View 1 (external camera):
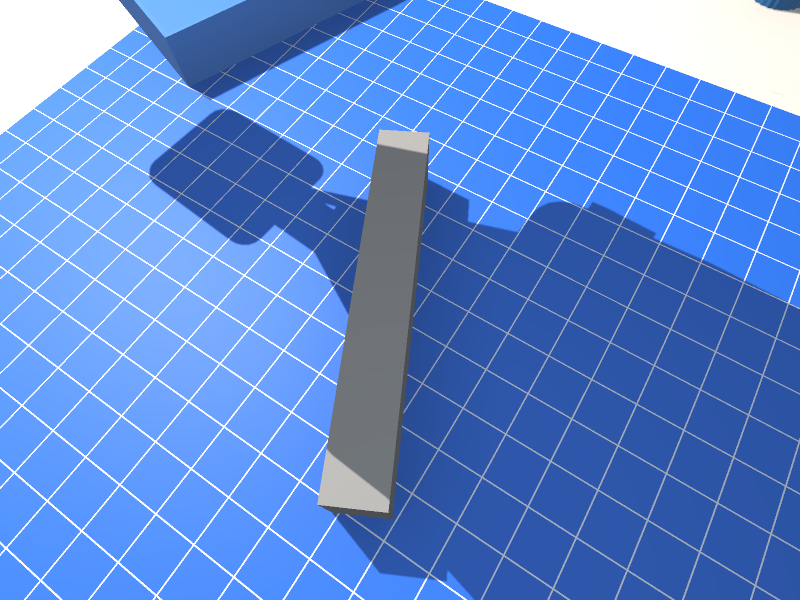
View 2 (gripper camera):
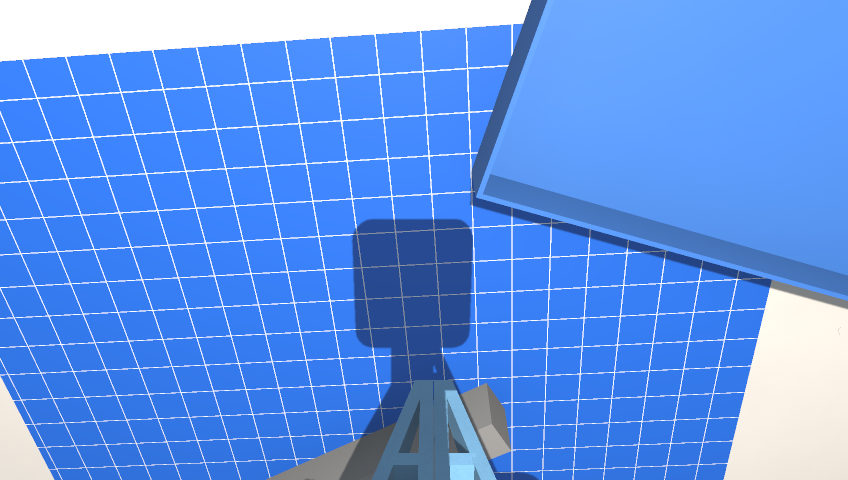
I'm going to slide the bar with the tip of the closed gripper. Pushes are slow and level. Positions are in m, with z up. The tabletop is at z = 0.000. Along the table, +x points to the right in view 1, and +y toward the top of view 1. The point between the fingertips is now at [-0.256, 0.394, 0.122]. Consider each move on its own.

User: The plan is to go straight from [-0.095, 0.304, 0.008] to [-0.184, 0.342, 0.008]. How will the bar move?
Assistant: It slides, and turns counterclockwise by about 35° (seen from above).

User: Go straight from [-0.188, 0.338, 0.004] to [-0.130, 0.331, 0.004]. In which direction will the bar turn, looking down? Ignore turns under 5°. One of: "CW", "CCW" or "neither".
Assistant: CW

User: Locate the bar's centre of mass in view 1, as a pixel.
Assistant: [385, 304]

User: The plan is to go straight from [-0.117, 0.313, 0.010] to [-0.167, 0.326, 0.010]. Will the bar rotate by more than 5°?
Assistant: Yes

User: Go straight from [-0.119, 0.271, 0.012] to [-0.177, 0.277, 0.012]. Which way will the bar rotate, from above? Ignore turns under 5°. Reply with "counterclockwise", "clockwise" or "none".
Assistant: clockwise

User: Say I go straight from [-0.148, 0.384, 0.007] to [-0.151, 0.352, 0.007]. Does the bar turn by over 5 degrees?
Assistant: No.

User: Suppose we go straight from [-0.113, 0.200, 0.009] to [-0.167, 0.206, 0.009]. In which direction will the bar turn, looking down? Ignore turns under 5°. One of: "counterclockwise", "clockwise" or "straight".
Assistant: clockwise

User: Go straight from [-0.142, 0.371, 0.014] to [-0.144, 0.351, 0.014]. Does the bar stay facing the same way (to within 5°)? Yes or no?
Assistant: Yes

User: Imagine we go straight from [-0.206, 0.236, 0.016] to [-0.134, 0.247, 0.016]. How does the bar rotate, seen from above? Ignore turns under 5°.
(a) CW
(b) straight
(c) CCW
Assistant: c

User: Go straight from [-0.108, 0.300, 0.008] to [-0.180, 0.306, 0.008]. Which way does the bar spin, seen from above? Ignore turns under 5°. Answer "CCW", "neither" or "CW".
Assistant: CCW
